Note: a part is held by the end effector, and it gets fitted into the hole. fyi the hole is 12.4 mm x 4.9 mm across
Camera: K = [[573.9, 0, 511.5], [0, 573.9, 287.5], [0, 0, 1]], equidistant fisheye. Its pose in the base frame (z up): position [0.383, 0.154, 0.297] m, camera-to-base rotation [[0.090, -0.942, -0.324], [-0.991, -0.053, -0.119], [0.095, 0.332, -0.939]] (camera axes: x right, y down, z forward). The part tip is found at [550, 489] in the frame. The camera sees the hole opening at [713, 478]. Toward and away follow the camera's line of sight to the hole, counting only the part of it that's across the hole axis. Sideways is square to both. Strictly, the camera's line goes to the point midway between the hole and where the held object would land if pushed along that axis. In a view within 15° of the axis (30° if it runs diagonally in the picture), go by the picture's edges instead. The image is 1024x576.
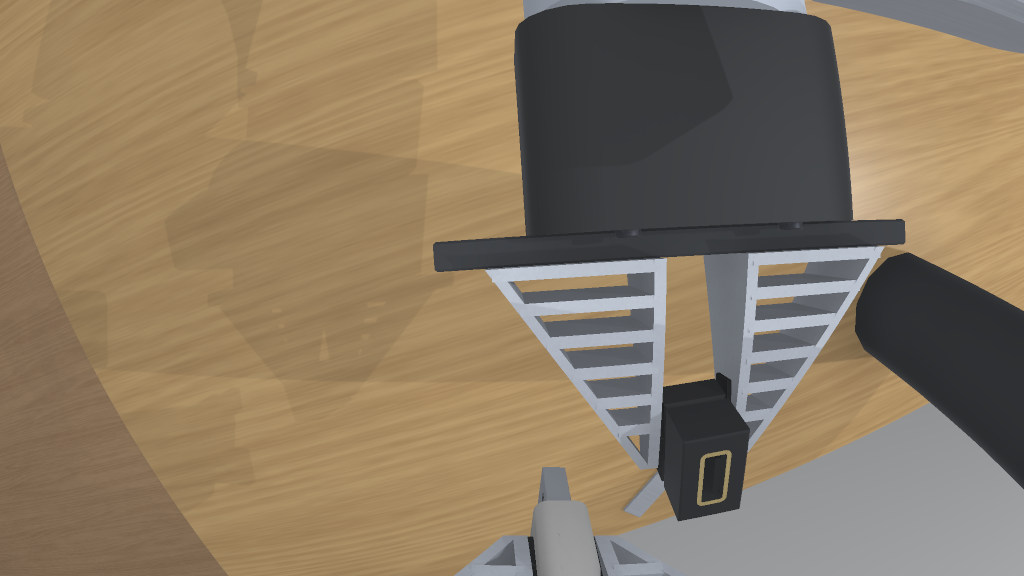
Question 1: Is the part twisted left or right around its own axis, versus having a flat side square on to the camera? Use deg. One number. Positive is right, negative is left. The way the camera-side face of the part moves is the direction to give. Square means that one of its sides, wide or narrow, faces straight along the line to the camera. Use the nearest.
+12

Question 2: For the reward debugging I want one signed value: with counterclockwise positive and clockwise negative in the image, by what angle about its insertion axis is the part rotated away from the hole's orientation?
-10°

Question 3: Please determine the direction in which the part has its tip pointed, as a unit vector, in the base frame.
[0.01, -0.06, -1.00]

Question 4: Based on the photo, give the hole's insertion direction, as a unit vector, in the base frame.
[0.01, -0.06, -1.00]

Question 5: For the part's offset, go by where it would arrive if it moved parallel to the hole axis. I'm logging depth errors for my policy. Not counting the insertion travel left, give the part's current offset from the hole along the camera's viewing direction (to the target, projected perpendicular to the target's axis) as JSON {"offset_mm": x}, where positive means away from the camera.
{"offset_mm": -12.6}

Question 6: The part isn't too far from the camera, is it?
No, it isn't.

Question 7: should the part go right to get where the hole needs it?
yes

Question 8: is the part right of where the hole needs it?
no
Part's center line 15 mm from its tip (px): [558, 542]
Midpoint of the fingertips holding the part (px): [558, 550]
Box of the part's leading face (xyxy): [536, 466, 565, 511]
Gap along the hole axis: 0.1 mm
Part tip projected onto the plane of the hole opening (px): [550, 489]
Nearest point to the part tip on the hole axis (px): [714, 479]
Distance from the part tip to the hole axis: 34.6 mm
